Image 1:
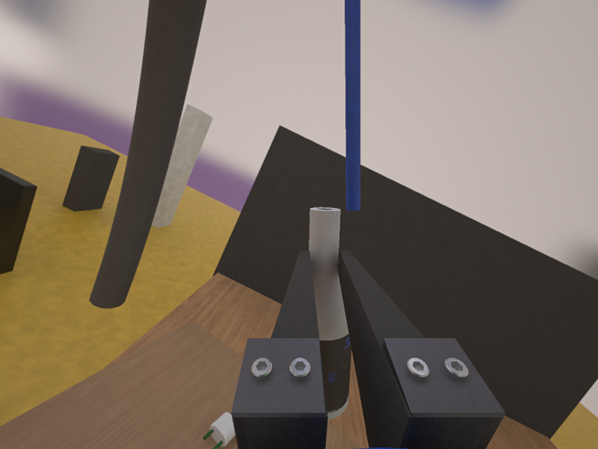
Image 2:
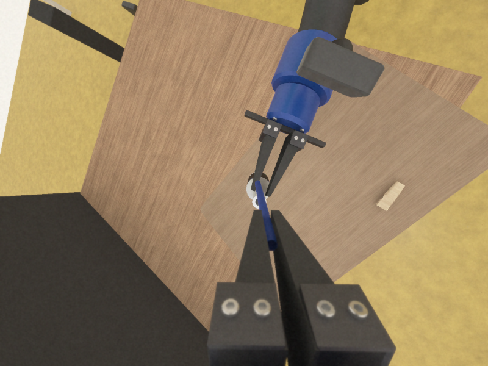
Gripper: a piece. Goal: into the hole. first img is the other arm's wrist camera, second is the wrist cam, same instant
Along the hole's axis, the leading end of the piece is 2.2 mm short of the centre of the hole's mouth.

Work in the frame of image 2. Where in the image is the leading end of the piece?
(257, 183)
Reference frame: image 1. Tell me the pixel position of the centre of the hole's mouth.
(325, 209)
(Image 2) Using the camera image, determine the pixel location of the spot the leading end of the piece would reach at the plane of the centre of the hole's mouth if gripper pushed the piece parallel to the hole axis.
(257, 182)
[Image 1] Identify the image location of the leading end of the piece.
(353, 209)
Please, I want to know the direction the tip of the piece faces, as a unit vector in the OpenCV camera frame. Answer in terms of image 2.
[0.01, -0.23, 0.97]
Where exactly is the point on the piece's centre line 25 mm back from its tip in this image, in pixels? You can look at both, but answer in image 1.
(353, 148)
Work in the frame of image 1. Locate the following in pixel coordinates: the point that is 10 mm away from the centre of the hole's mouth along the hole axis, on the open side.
(325, 188)
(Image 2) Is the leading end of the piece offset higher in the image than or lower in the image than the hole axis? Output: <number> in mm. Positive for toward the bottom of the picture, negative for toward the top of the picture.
-21
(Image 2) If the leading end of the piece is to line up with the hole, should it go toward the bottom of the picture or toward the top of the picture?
Down
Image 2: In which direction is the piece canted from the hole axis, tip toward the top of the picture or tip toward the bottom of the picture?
Up
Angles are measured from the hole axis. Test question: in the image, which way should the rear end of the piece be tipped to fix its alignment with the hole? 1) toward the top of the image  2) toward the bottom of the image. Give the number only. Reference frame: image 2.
1
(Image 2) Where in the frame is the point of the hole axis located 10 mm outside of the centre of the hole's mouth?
(259, 205)
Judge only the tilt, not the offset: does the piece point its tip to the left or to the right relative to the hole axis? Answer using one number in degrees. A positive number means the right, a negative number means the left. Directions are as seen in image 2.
-2.7
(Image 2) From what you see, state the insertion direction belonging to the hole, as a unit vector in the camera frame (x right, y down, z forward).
[0.06, -0.20, 0.98]
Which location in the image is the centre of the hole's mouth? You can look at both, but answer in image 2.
(259, 202)
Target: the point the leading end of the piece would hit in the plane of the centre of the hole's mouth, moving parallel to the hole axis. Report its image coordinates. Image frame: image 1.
(352, 214)
